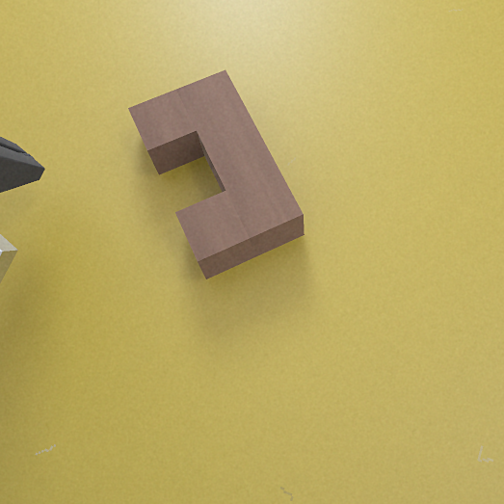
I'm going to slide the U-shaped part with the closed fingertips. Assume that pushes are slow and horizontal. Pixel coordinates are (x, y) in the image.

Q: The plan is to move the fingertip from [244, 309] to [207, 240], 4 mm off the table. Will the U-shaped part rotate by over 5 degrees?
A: Yes.
